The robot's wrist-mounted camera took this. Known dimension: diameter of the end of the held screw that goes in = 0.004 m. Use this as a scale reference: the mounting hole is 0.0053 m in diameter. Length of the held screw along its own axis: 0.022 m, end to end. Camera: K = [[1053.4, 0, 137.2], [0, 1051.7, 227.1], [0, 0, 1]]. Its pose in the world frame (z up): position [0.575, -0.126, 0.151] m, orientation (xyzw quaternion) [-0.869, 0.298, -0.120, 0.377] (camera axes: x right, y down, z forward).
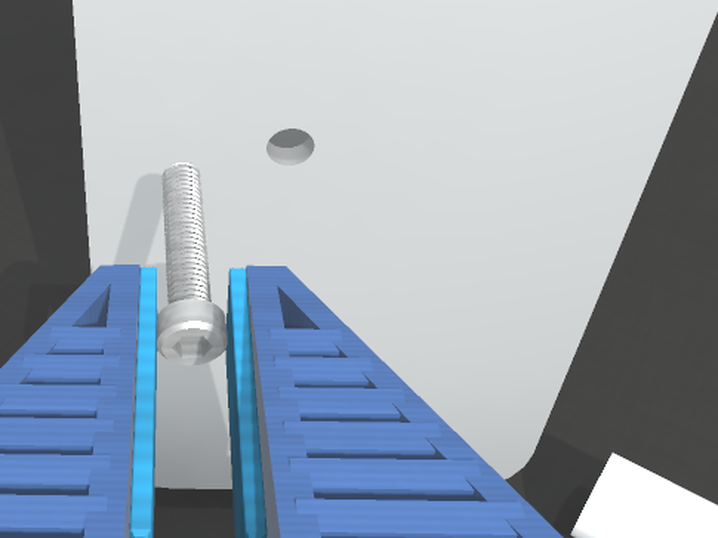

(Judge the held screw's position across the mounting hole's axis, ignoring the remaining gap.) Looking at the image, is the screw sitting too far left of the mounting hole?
Yes
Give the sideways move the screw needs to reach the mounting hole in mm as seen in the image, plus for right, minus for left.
+11.7 mm
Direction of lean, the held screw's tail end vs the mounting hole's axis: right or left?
right
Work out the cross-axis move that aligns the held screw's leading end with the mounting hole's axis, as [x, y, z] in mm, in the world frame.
[9.5, -7.7, -5.3]
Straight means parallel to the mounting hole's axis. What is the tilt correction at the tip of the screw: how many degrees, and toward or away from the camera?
3° away from the camera
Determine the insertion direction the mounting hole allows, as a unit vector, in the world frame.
[0.63, 0.78, 0.00]
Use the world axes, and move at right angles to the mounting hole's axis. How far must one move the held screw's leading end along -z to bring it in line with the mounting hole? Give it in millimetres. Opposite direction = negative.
5.3
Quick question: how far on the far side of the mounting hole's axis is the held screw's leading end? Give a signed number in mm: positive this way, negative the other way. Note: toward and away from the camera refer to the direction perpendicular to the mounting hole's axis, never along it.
-6.5
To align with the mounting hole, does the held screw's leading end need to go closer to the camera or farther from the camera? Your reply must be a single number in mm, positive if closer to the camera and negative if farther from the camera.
-6.5
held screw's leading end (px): (181,174)
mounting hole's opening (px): (290,147)
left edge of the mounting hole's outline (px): (266,149)
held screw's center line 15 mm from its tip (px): (188,288)
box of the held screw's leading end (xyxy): [161, 160, 200, 188]
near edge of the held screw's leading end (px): (179,160)
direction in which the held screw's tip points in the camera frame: [-0.02, -0.73, 0.69]
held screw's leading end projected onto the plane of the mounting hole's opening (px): (181,109)
